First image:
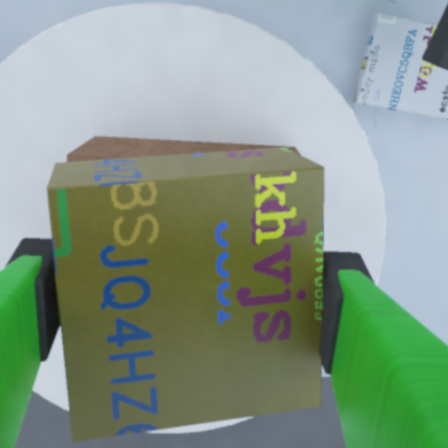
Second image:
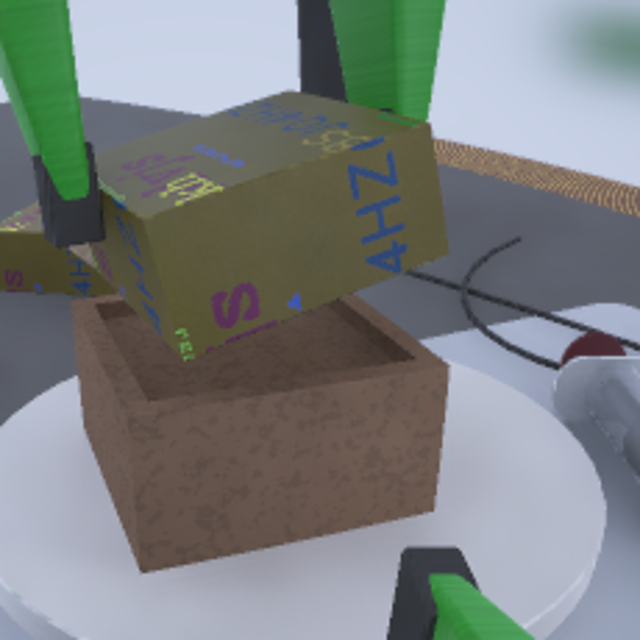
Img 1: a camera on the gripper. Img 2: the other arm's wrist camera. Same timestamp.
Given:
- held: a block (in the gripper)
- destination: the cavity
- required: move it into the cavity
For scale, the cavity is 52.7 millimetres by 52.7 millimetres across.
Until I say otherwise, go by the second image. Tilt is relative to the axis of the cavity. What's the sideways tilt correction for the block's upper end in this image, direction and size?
Right, 12°
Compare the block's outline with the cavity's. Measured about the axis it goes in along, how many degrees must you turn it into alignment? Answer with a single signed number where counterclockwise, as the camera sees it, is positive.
-5 degrees
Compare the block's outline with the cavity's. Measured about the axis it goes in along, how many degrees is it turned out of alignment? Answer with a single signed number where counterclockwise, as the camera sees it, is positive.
+5 degrees
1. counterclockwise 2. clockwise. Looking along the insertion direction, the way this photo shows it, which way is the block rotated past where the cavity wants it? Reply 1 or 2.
1
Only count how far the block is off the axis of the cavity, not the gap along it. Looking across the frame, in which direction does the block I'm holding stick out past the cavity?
To the right.
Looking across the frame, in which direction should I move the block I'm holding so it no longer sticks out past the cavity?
To the left.
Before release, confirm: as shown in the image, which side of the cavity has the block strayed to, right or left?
Right
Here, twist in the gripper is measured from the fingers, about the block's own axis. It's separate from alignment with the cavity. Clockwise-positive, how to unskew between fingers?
+5°
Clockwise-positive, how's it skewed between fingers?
-5°
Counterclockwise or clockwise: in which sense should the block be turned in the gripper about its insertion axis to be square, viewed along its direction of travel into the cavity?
Clockwise
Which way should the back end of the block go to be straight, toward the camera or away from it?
Away from the camera, by 5°.
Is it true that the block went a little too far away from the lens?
No
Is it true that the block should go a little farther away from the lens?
Yes
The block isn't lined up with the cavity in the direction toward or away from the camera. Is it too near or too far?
Too near
